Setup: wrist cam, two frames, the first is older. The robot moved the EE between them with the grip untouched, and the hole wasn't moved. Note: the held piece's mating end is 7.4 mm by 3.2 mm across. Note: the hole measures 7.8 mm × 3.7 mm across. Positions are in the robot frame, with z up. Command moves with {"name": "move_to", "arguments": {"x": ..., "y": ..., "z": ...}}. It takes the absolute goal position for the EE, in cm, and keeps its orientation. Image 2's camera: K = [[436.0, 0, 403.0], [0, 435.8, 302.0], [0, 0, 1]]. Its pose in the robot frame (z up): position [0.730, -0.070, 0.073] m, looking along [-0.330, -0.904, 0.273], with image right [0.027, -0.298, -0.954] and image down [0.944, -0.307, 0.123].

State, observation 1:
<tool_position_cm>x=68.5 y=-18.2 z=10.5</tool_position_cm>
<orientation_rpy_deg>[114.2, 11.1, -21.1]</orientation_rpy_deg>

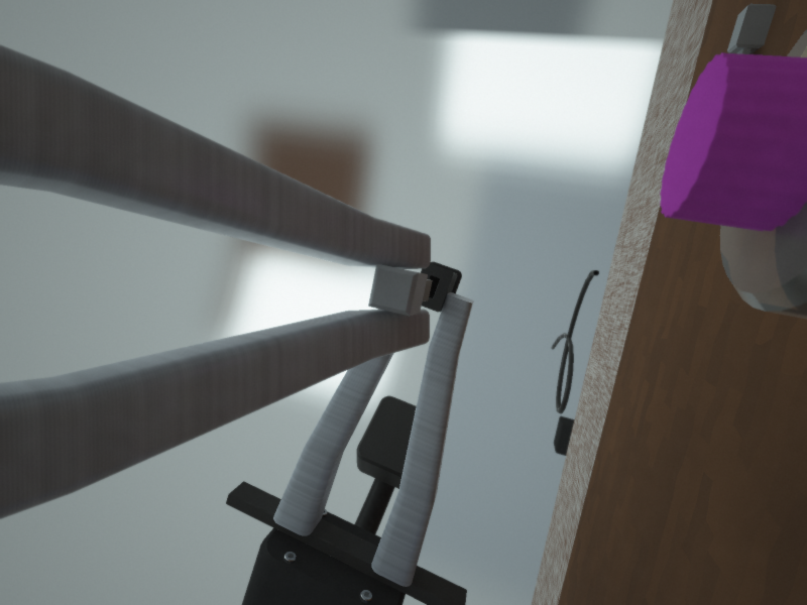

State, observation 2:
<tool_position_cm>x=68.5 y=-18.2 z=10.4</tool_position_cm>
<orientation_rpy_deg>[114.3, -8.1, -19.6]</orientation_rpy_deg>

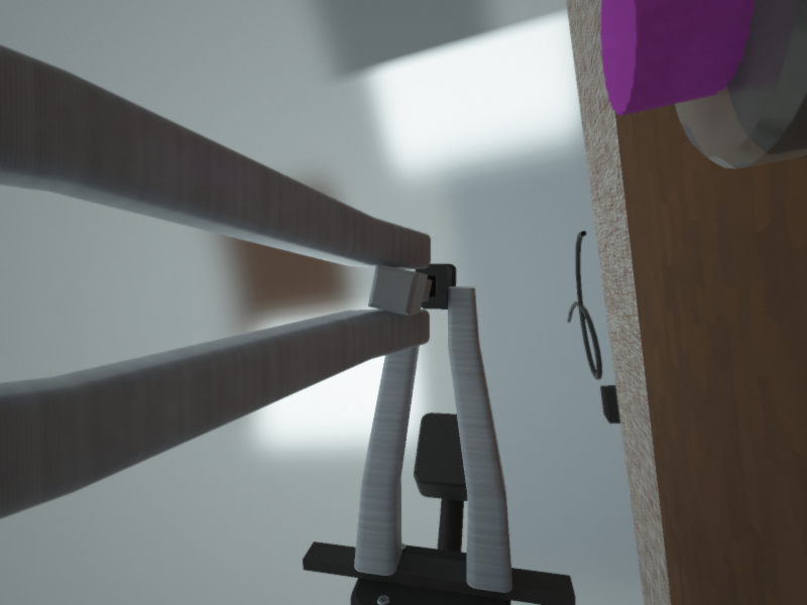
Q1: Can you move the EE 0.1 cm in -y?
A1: {"name": "move_to", "arguments": {"x": 68.5, "y": -18.3, "z": 10.4}}
